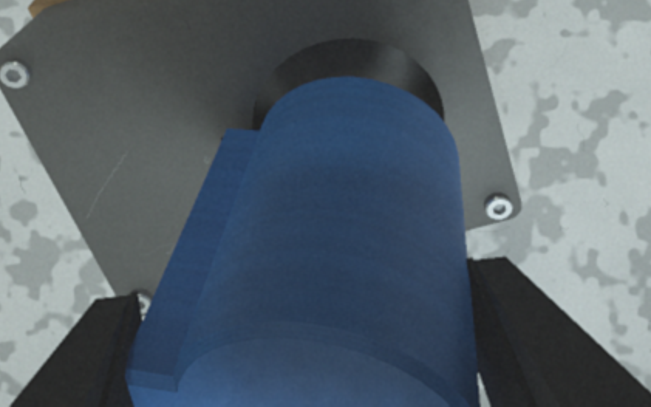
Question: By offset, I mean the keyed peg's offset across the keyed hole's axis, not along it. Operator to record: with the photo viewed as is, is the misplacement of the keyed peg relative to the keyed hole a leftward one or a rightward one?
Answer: Rightward

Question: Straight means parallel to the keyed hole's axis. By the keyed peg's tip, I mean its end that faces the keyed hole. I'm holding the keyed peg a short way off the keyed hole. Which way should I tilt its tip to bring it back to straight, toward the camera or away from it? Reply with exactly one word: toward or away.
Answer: away

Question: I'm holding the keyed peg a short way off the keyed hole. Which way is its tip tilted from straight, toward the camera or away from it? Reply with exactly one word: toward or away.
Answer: toward

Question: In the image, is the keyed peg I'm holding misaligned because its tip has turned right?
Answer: Yes

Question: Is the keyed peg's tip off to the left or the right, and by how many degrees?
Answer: The right, 10.9°

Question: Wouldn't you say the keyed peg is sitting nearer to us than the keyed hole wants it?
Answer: No

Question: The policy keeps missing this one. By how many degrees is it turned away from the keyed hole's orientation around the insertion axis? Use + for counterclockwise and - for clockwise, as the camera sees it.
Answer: -15.3°
